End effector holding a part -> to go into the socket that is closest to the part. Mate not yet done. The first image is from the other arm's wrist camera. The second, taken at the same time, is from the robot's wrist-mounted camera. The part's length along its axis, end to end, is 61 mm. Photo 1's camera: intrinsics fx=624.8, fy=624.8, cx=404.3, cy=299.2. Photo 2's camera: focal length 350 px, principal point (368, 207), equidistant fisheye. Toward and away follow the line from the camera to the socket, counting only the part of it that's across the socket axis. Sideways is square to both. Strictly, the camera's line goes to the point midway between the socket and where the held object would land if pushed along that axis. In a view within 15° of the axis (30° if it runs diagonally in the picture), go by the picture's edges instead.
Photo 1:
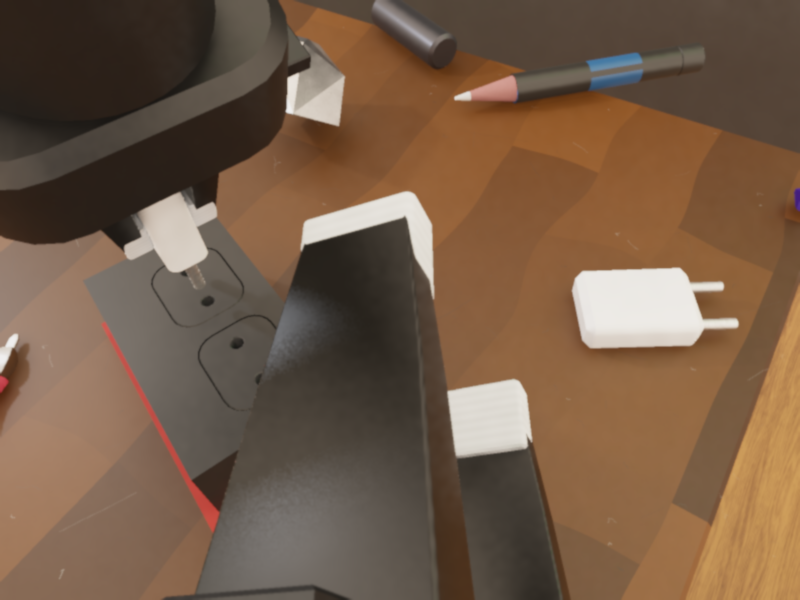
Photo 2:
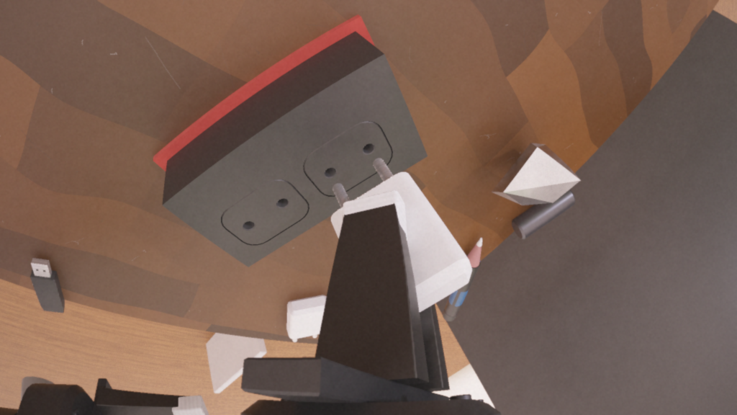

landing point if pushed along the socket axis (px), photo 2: (349, 161)
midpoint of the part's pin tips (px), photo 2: (357, 174)
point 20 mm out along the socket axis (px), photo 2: (366, 191)
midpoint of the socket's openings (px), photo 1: (197, 285)
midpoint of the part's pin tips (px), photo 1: (189, 270)
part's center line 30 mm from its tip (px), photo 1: (160, 214)
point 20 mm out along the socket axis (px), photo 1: (179, 251)
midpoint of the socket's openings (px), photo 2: (349, 161)
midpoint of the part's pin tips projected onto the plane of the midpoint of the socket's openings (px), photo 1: (197, 285)
